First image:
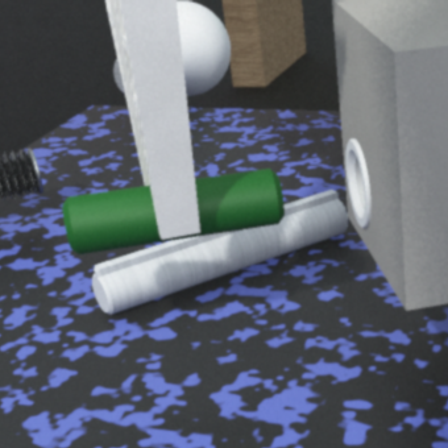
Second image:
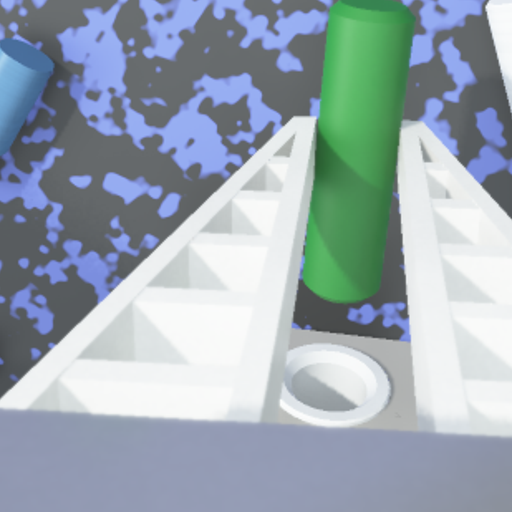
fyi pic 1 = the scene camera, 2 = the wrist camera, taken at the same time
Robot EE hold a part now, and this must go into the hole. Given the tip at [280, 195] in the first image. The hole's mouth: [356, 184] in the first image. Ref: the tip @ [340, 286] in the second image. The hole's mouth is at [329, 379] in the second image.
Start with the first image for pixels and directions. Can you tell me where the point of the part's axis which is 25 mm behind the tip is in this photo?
[197, 207]
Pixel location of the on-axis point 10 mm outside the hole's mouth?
[324, 188]
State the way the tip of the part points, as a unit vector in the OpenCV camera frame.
[0.96, -0.17, 0.20]
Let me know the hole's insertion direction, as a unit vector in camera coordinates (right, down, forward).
[0.96, -0.17, 0.20]
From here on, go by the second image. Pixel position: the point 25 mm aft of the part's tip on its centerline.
[353, 180]
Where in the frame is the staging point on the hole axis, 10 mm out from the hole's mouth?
[334, 341]
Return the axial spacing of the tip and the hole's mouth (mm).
23.7 mm
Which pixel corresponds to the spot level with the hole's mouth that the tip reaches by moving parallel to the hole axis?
[329, 379]
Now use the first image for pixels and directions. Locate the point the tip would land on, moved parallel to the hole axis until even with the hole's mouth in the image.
[356, 184]
